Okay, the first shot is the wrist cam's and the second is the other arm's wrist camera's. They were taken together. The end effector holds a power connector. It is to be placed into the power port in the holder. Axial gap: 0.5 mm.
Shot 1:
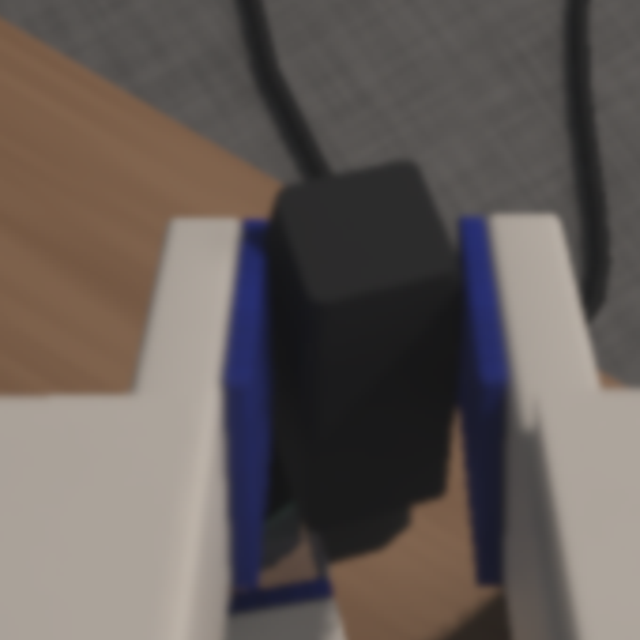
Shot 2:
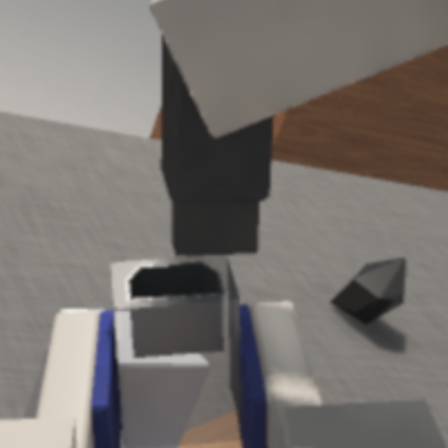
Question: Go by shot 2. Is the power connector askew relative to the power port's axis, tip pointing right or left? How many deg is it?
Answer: Left, 3°
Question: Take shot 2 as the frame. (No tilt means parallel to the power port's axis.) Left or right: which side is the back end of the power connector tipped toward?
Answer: Right
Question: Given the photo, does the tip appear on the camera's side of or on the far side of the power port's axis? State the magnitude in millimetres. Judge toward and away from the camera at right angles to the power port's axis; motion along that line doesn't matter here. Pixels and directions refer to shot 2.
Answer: Far side, 11.3 mm
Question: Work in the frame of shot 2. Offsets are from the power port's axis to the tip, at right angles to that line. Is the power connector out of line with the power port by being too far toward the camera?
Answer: No
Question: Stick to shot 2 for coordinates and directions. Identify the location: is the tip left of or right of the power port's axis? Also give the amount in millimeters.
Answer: Right, 6.1 mm
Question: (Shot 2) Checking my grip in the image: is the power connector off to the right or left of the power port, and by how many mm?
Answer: Right, 6.1 mm
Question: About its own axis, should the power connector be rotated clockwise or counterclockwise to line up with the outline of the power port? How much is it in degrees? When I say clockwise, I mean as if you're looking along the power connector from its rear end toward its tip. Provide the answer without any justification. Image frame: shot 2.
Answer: Clockwise, 2°
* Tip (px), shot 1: [355, 501]
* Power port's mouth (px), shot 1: [244, 472]
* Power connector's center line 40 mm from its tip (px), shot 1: [363, 283]
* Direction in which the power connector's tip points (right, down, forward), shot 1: [-0.02, 0.69, 0.72]
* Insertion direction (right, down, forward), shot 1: [0.01, 0.72, 0.69]
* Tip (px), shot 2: [212, 243]
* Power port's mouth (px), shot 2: [173, 280]
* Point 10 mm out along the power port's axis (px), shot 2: [170, 218]
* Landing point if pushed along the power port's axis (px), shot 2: [212, 245]
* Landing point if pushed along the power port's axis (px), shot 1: [355, 504]
